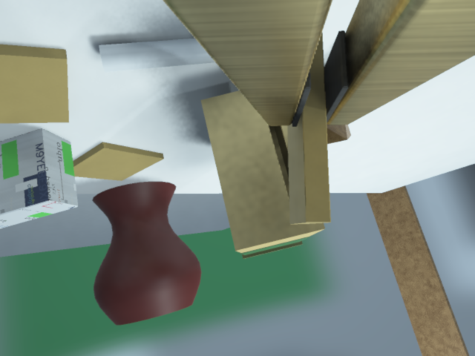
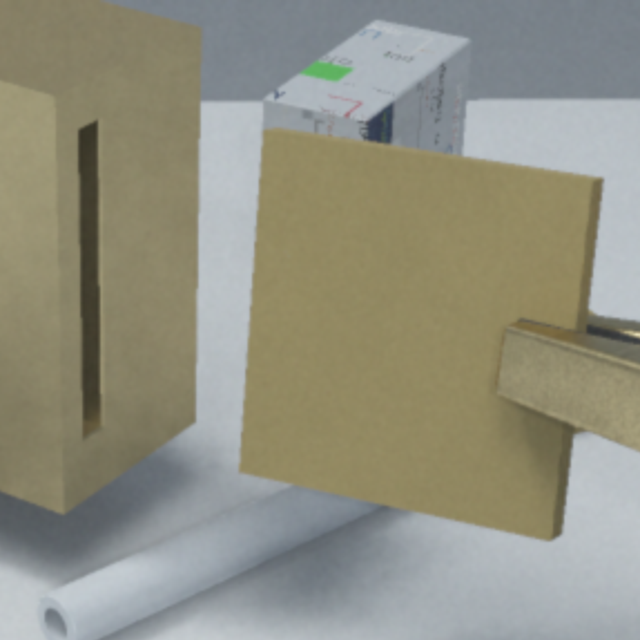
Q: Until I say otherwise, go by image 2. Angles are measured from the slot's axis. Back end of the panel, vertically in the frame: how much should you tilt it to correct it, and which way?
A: 6°, down
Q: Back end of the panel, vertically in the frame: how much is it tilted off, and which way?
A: 6°, up
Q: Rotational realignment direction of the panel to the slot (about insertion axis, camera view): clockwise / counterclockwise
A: counterclockwise
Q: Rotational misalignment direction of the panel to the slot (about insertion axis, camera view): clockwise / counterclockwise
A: clockwise
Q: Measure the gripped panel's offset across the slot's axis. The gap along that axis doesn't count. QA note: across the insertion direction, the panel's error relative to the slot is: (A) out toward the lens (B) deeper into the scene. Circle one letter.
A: A
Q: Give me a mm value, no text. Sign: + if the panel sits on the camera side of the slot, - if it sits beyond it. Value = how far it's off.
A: 3.3
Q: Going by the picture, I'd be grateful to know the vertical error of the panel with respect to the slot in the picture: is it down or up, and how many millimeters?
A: Up, 6.0 mm
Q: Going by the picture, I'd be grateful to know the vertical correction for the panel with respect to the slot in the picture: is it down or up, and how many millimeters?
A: Down, 6.0 mm
